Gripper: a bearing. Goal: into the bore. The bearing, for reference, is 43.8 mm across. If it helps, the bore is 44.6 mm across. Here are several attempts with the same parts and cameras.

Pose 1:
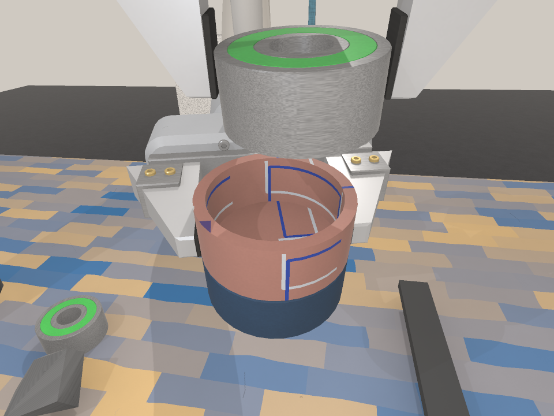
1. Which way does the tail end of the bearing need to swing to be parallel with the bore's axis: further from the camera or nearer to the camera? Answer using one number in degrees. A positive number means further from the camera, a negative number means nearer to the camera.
+1
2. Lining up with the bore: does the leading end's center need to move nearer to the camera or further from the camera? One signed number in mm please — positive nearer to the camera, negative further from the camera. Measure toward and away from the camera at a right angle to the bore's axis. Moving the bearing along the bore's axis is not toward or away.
+3
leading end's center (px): (300, 119)
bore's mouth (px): (274, 193)

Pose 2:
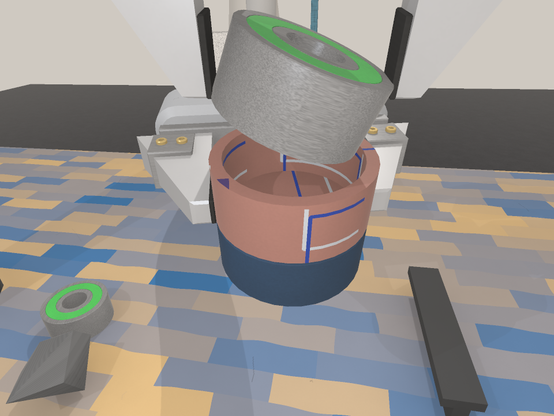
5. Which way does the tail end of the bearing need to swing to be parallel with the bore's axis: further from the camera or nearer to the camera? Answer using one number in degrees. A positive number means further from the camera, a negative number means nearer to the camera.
-1
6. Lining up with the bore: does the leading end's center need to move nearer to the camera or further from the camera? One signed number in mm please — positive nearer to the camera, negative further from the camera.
-2
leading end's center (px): (286, 117)
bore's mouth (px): (293, 154)

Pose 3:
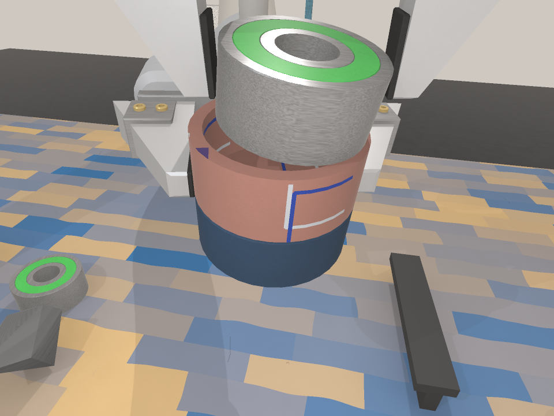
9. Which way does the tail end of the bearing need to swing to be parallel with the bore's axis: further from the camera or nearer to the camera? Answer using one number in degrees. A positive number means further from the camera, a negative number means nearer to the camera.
+4
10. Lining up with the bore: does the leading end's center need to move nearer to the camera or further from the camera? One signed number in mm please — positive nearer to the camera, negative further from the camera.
+1
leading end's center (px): (292, 117)
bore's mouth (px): (280, 126)
